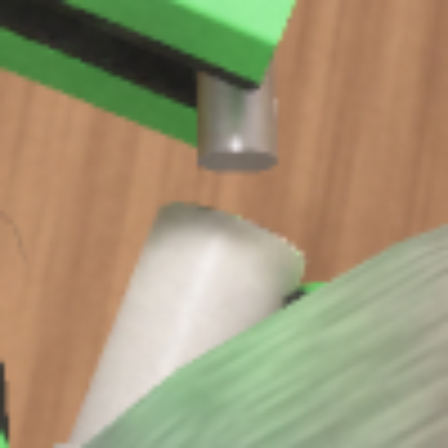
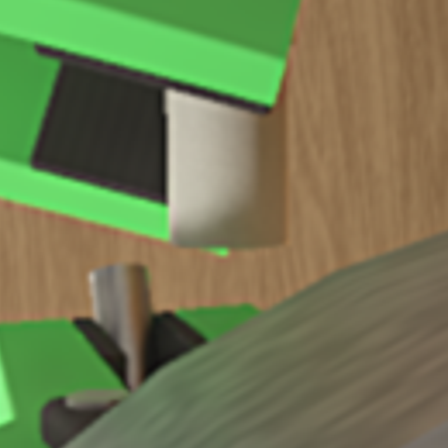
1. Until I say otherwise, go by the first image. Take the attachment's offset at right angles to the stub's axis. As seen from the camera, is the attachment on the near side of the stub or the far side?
far
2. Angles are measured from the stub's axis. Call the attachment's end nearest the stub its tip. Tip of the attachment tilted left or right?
Right
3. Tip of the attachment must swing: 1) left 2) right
1
